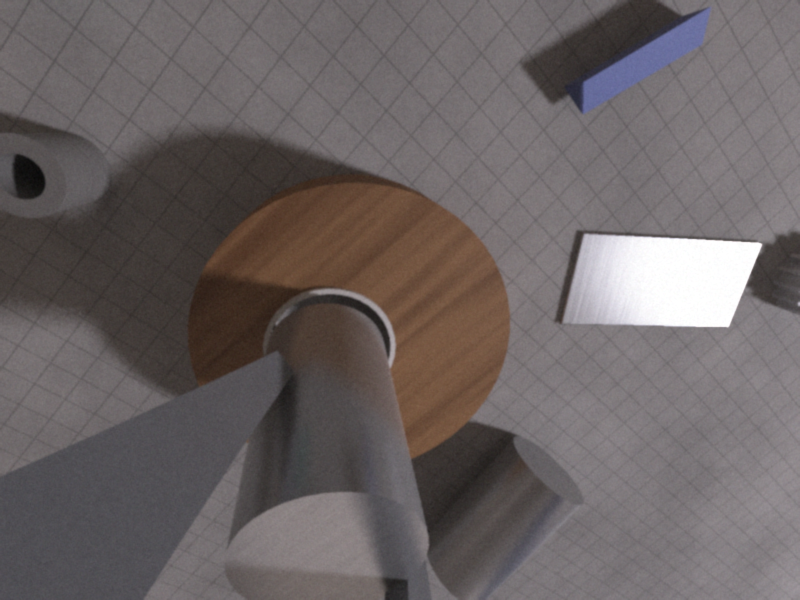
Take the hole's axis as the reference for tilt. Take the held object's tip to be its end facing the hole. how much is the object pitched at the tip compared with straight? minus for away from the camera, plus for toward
+7°
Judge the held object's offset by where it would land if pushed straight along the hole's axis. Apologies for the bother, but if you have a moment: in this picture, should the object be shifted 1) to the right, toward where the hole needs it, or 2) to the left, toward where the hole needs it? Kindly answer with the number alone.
1
